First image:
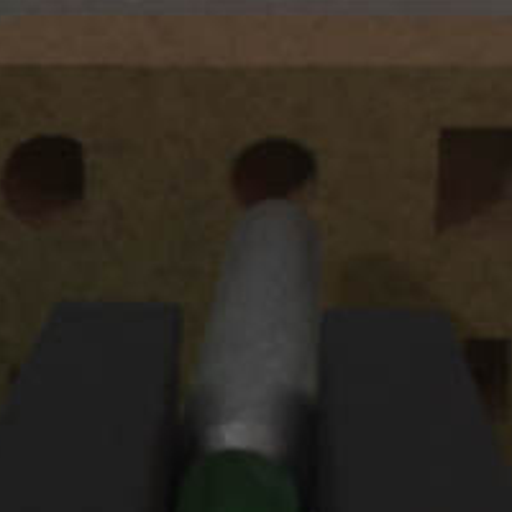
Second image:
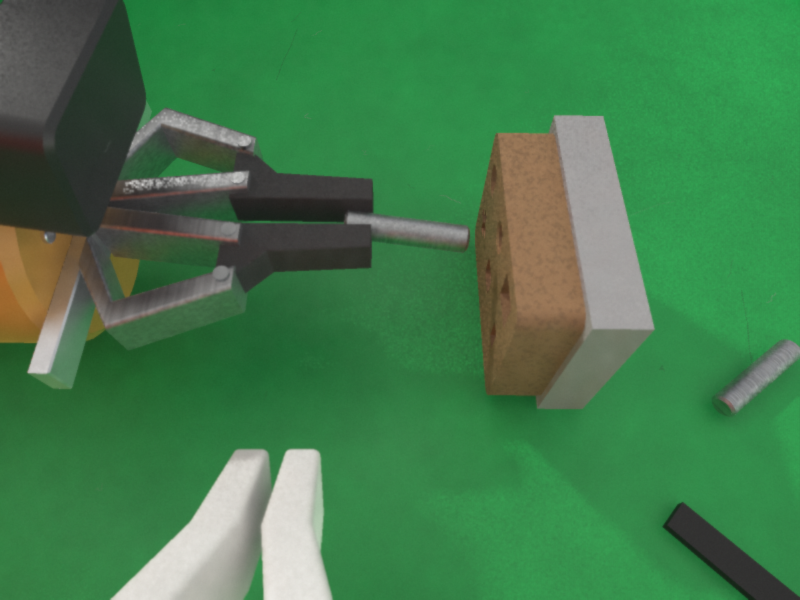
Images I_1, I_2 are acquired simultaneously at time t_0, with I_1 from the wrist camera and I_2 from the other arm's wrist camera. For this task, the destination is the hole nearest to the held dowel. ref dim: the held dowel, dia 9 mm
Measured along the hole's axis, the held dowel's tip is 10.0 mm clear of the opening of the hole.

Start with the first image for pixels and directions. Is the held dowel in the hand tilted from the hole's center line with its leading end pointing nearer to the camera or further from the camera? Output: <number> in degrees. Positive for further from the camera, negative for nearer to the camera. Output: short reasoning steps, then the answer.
If it were straight, the held dowel would be seen about 28° from end-on
It's seen about 22° from end-on
Its rear end leans 28 - 22 = 6° nearer to the camera, so its leading end points further from the camera
Answer: 6
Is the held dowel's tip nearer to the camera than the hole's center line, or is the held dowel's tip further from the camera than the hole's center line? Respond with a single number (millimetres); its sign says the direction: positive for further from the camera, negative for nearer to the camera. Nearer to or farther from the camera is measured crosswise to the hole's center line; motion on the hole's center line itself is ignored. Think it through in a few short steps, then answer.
The first image: leading end at (277, 241), hole at (276, 183)
The second image: leading end at (467, 239), hole at (499, 237)
Let g be the gap along the axis, d the offset away from the first image's camera, and s the offset to the right in the first image
s ≈ 0.1 mm
In the first image it looks 5.4 mm out along the axis: 0.42 g + 0.91 d = 5.4
In the second image it looks 10.0 mm out along the axis: 0.98 g + 0.14 d - 0.11 s = 10.0
Solving: g = 10.0 mm, d = 1.3 mm
Answer: 1.3
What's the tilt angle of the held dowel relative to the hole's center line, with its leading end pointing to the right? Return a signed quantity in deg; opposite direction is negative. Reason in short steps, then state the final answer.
Leading end at (277, 241)
30 mm back along its center line: (252, 410)
If it were straight, that would be at (277, 455)
The difference has a component of 25.8 px to the left
At about 14.68 px/mm, that's 25.8 / 14.68 = 1.8 mm
Its rear end leans asin(1.8 / 30) = 3° that way, so its leading end points to the right
Answer: 3
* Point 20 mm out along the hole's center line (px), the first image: (276, 283)
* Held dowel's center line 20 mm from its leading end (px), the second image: (406, 231)
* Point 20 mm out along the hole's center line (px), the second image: (437, 236)
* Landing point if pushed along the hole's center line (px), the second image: (498, 239)
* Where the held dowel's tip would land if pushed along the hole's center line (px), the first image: (277, 195)
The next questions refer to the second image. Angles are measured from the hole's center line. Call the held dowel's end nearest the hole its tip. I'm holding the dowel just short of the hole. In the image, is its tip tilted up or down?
Down
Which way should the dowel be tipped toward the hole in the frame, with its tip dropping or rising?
rising
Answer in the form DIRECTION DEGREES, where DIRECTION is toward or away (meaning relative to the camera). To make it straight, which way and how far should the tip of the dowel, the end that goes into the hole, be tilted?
toward 3
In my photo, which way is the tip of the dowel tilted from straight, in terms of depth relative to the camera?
Away from the camera
